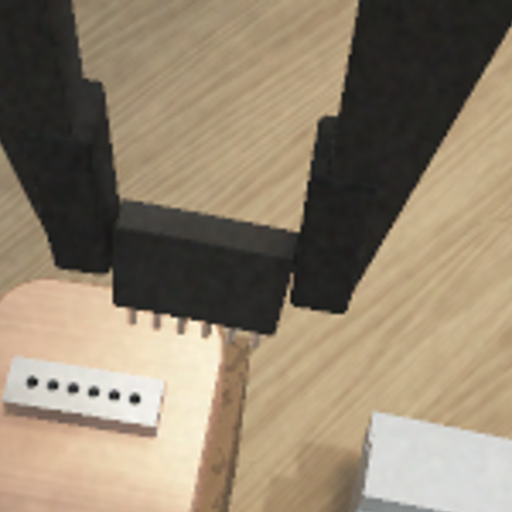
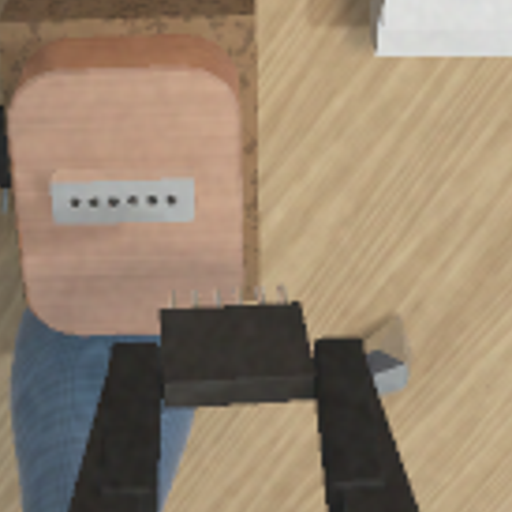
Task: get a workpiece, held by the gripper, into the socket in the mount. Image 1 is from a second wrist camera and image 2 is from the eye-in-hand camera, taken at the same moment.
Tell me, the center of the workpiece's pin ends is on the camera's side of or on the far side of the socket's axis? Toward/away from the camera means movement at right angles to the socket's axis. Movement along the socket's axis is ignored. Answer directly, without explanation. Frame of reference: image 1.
camera's side
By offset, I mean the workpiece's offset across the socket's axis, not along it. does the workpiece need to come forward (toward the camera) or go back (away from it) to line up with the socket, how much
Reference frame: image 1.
back, 6.5 mm
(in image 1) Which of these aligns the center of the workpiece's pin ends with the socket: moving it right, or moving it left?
left
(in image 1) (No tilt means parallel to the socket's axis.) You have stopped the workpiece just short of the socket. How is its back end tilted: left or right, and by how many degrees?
Right, 3°
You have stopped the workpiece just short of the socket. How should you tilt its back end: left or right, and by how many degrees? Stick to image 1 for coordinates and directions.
Left, 3°
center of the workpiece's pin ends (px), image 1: [193, 333]
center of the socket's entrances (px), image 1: [83, 390]
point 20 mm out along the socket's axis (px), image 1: [73, 335]
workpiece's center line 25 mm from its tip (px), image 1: [205, 243]
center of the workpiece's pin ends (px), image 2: [227, 291]
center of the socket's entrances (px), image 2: [122, 202]
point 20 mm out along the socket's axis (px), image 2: [115, 255]
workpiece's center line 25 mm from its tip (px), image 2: [238, 379]
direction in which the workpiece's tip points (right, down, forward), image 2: [-0.13, -0.47, 0.87]
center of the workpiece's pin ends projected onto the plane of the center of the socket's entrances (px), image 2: [225, 207]
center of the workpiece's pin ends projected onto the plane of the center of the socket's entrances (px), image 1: [191, 417]
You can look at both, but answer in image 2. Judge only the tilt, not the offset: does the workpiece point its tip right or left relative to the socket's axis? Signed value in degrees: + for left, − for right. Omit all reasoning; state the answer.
3
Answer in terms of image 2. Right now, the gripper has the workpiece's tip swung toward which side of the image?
Left
